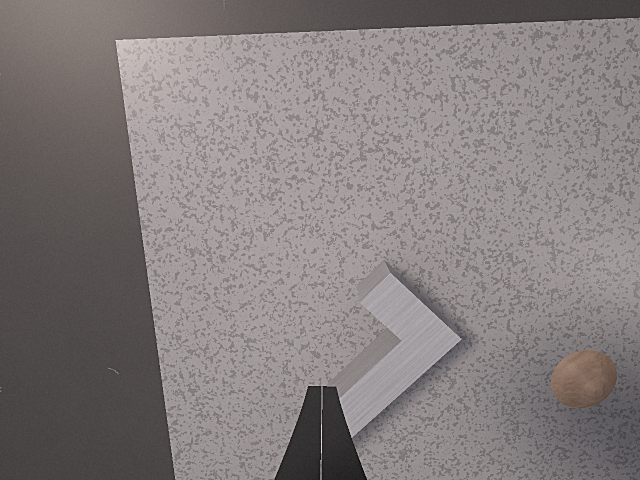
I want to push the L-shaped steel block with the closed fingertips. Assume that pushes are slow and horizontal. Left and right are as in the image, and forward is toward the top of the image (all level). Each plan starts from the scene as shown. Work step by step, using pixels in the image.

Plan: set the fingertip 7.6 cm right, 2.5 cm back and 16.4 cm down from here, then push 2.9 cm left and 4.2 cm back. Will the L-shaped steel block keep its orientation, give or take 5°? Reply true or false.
Center of mass: [376, 361]
Path: [441, 283] to [393, 343]
The line of the push goes through the center of mass.
That leaves almost no lever to turn it.
Answer: true

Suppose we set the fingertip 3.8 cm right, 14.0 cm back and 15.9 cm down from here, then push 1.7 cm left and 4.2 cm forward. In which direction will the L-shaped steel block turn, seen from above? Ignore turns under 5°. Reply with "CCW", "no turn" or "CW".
Center of mass: [376, 361]
Path: [378, 441] to [355, 388]
Looking along the push, its line passes 2.0 cm left of the center of mass.
Pushing on the left turns it clockwise.
Answer: CW

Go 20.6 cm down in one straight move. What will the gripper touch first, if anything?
Path of the gripper's tip: [321, 401] to [324, 231]
Height above the table: 18.1 cm to -2.5 cm
After 18.2 cm, a finger hits the table at [328, 233].
Answer: The table

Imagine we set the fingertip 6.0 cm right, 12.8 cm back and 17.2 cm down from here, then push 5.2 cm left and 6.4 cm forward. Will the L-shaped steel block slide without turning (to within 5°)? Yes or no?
Center of mass: [376, 361]
Path: [406, 414] to [335, 332]
Looking along the push, its line passes 1.0 cm left of the center of mass.
Pushing on the left turns it clockwise.
Answer: No
